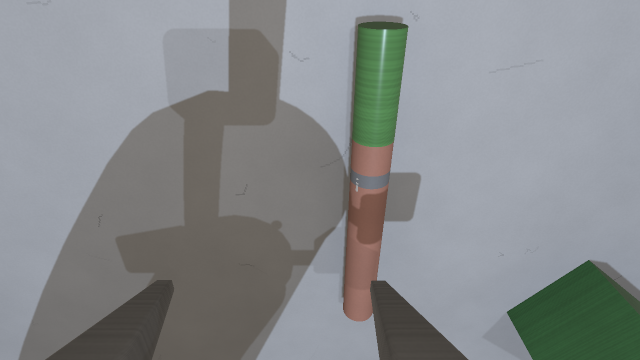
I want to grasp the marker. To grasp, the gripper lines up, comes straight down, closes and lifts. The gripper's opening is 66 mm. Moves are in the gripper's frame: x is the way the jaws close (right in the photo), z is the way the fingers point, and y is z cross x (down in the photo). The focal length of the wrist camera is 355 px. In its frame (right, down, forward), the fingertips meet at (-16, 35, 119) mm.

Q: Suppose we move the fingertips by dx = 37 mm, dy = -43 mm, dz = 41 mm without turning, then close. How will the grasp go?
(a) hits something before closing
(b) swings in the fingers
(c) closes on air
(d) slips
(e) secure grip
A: e

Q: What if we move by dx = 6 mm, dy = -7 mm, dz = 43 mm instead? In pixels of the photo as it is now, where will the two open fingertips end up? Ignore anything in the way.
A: (216, 194) and (371, 195)

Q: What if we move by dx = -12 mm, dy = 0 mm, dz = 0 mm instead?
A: (135, 284) and (333, 285)

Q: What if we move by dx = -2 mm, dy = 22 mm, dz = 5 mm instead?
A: (181, 314) and (356, 314)
